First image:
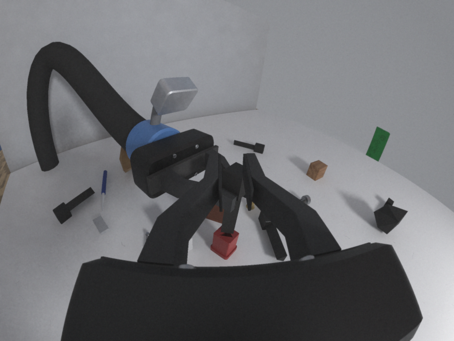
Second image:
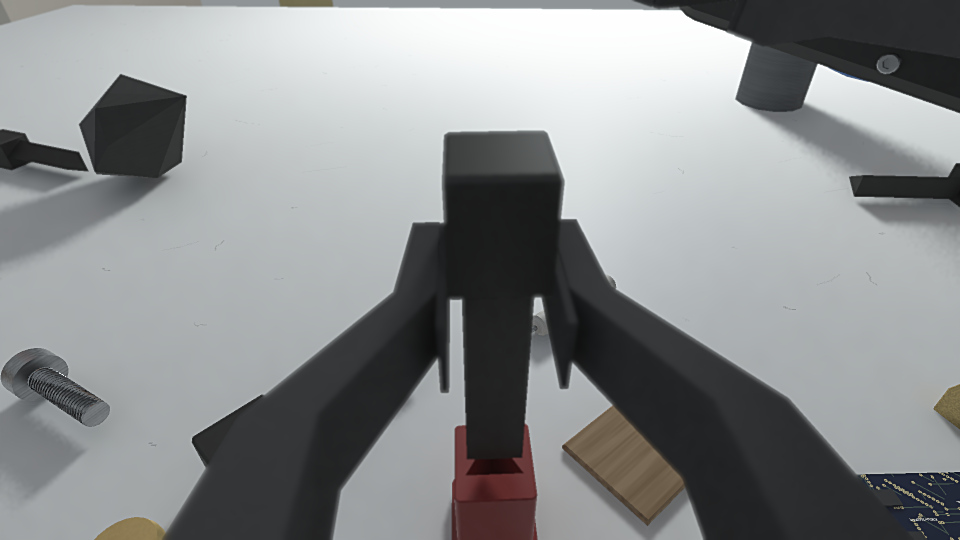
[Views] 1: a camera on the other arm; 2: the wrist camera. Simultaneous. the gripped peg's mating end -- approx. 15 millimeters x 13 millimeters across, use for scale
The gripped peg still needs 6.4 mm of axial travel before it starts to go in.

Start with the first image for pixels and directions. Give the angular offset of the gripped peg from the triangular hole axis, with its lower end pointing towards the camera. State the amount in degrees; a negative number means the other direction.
0
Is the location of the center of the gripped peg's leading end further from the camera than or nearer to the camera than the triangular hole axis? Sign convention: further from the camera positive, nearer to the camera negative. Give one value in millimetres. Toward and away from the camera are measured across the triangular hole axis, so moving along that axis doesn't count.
-0.1
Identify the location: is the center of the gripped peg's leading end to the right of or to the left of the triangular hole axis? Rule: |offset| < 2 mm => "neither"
neither
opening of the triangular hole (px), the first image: (226, 233)
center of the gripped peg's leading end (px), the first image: (227, 230)
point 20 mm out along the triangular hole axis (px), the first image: (228, 222)
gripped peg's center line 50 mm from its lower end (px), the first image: (233, 199)
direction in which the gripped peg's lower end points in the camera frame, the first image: [-0.12, 0.84, 0.54]
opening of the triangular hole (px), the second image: (493, 459)
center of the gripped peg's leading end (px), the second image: (493, 444)
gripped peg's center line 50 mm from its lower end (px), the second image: (496, 306)
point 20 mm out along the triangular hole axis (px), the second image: (493, 414)
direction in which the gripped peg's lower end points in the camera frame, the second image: [0.00, 0.80, 0.60]
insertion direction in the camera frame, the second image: [0.01, 0.80, 0.60]
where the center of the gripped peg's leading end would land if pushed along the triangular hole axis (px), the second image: (493, 458)
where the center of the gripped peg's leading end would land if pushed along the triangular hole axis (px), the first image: (226, 233)
